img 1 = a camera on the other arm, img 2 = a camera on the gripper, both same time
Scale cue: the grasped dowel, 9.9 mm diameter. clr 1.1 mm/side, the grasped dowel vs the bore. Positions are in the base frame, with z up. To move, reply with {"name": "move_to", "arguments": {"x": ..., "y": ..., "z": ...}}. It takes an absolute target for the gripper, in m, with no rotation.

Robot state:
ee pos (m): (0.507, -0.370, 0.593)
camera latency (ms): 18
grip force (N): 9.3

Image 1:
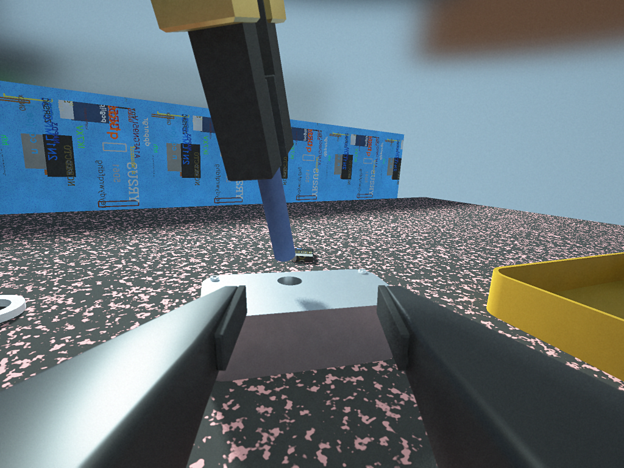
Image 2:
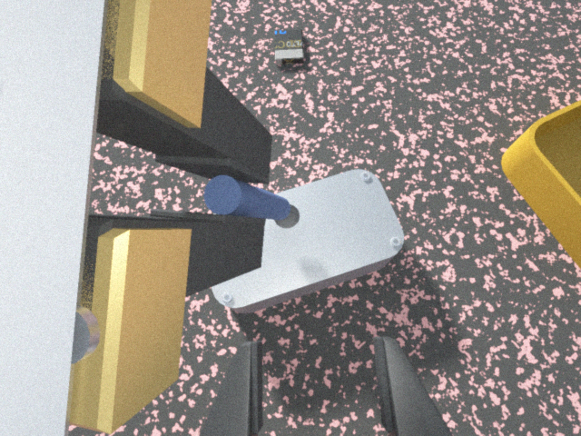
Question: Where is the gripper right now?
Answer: (0.507, -0.370, 0.593)
